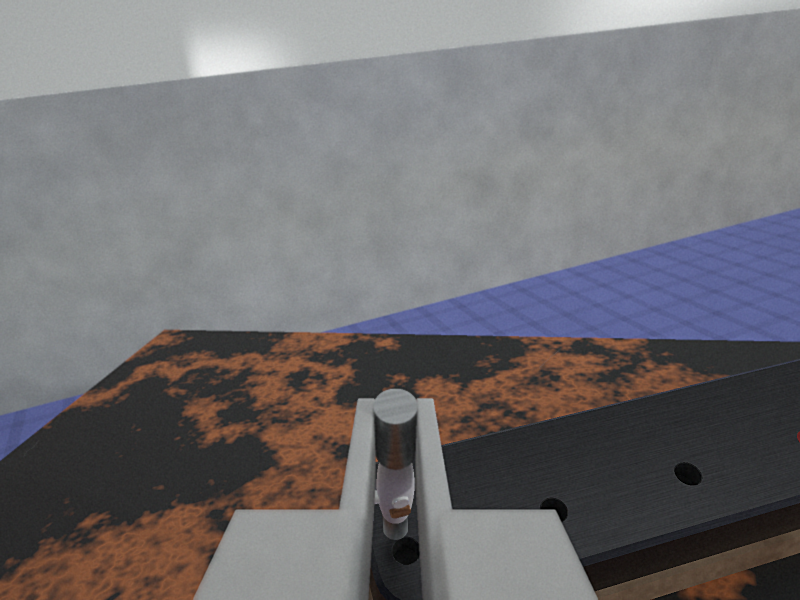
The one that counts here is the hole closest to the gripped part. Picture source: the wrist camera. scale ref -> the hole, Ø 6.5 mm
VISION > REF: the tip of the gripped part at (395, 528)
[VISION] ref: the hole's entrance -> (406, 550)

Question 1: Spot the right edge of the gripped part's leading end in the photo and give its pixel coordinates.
(408, 528)

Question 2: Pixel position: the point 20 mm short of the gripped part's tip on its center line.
(395, 482)

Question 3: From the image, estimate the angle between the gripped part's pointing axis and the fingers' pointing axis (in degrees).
59

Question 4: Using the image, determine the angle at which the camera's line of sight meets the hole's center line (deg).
25

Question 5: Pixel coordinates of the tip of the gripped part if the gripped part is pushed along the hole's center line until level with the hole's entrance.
(395, 540)

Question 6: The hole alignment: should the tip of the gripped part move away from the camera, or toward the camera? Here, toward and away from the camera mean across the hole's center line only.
Toward

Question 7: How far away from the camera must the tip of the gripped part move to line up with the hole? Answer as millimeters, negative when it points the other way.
-2.4

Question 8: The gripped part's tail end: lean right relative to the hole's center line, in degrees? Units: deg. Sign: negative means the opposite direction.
0
